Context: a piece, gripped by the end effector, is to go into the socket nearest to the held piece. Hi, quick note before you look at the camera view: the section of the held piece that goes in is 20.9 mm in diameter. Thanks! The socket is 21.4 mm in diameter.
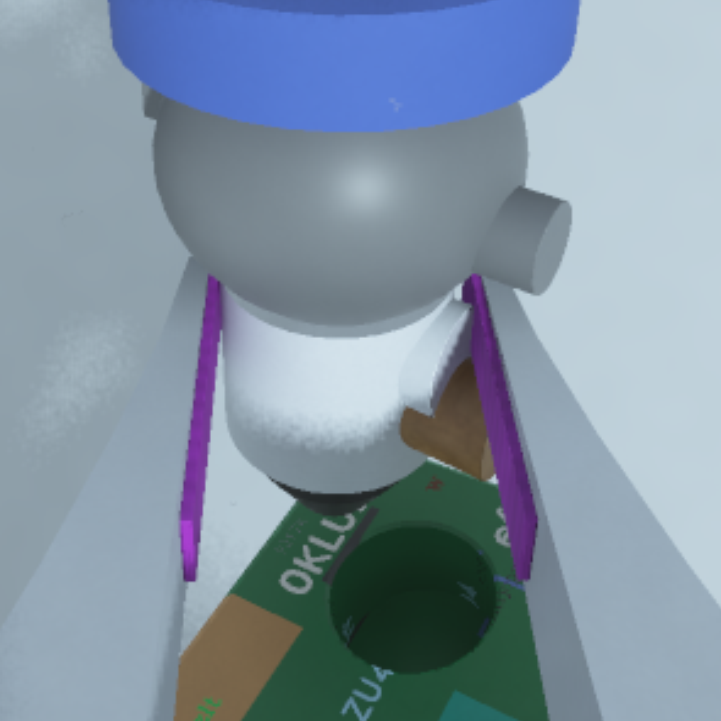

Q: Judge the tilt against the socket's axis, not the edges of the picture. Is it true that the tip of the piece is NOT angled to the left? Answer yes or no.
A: no
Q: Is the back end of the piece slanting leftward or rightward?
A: It slants rightward.
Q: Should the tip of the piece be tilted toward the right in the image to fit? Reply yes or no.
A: yes
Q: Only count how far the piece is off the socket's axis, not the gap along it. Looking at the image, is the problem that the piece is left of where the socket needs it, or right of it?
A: It's left of it.
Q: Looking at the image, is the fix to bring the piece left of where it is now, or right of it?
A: The fix is to bring it right.
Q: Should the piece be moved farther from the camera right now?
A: No
